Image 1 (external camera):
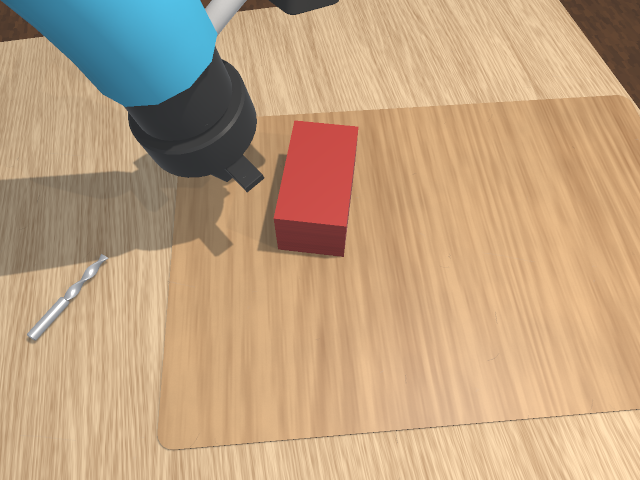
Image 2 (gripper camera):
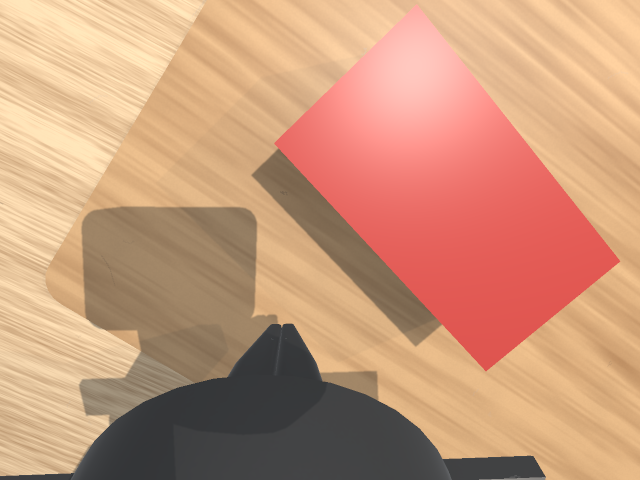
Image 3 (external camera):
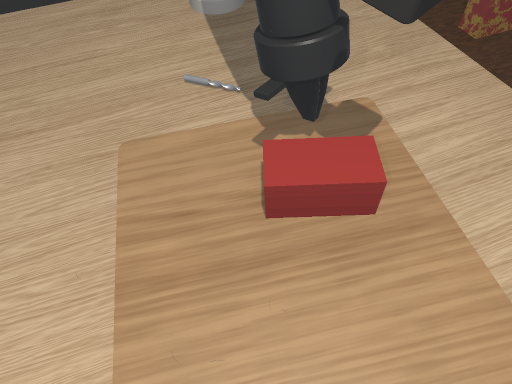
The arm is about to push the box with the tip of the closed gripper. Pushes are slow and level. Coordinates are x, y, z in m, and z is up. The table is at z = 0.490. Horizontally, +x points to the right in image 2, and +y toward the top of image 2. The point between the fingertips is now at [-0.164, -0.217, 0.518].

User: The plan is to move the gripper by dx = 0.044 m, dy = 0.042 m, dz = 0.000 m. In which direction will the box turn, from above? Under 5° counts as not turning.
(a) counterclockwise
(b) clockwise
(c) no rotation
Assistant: c
